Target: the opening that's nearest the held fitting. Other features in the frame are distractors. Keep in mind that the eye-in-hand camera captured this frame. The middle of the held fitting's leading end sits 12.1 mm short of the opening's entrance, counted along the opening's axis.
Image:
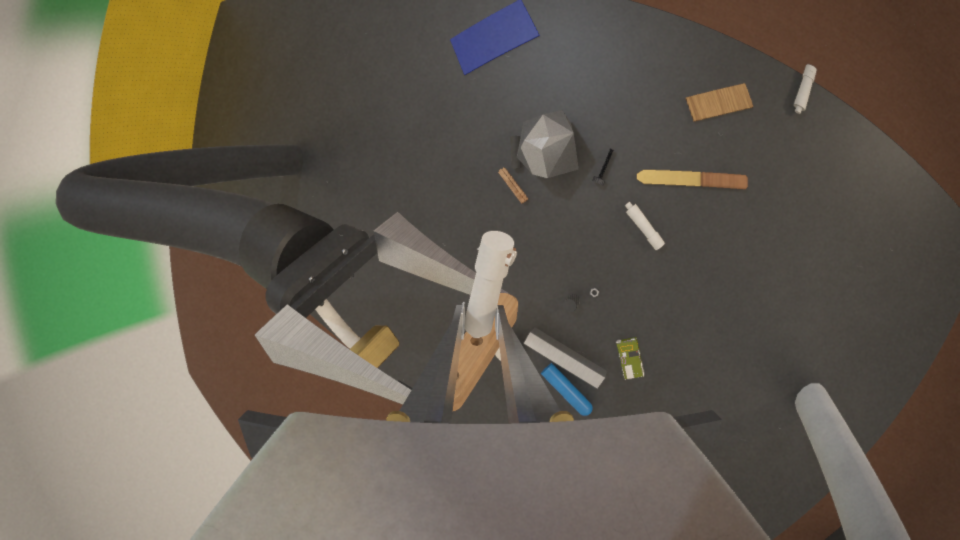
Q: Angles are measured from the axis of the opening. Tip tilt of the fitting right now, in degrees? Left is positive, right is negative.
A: +9°

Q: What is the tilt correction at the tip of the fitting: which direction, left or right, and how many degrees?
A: Right, 9°

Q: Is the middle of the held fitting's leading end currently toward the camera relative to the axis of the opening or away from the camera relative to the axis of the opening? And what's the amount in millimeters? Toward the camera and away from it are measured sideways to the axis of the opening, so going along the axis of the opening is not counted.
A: Toward, 4.1 mm

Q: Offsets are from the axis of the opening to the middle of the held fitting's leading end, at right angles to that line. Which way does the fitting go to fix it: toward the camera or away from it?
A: Away from the camera, 4.1 mm.

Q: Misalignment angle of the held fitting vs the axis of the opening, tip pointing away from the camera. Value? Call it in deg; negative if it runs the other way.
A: 0
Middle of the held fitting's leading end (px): (476, 333)
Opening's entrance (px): (476, 340)
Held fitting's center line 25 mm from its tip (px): (483, 300)
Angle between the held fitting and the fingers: 59°
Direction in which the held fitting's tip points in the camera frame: [-0.16, 0.74, 0.66]
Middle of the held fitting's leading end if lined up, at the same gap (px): (476, 327)
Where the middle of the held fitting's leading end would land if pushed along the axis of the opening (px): (476, 346)
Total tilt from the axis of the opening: 9°
